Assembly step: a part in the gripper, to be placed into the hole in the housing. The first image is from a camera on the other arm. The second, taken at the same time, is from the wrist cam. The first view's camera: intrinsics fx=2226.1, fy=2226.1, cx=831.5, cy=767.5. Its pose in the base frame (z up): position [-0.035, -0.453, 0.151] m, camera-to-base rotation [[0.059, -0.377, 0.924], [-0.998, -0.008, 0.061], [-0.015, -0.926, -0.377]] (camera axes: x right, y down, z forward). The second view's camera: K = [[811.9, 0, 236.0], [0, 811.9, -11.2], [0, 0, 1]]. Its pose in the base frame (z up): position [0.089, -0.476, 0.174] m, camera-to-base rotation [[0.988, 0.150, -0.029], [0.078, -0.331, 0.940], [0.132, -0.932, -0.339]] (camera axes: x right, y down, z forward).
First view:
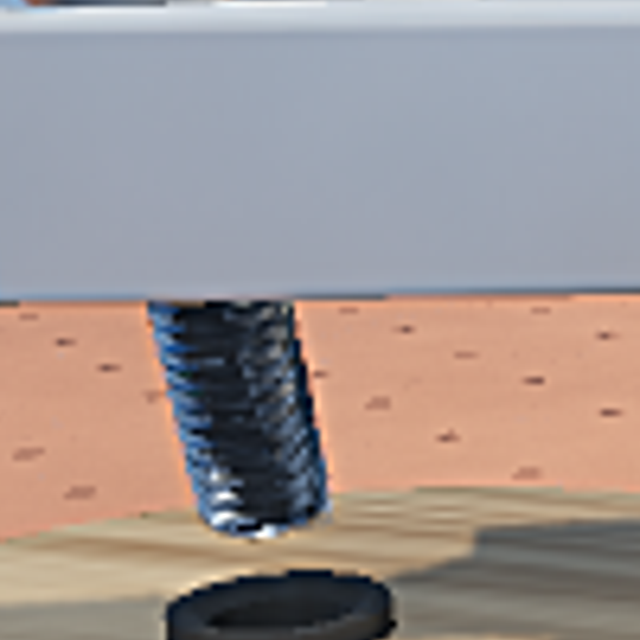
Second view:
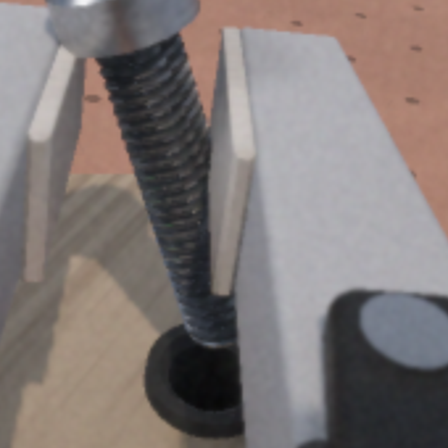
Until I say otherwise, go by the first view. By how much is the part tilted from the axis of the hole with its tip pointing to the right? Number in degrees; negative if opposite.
5.0
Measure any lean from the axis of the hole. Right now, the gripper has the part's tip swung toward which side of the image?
Right
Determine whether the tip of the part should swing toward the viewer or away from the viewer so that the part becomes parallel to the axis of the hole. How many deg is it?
21.0° toward
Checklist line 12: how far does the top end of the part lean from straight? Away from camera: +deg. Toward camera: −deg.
-21.0°
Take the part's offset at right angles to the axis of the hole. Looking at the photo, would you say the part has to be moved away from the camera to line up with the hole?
No
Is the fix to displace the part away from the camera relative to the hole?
No
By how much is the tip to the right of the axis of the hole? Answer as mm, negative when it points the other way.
0
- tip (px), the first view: [265, 501]
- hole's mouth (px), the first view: [279, 603]
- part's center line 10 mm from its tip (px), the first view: [232, 358]
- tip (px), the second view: [225, 319]
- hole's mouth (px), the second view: [211, 368]
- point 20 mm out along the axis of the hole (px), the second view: [237, 202]
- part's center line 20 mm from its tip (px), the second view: [171, 149]
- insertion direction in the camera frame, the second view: [-0.13, 0.93, 0.34]
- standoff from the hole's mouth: 6 mm
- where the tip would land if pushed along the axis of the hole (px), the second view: [217, 366]
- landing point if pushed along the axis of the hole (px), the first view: [276, 600]
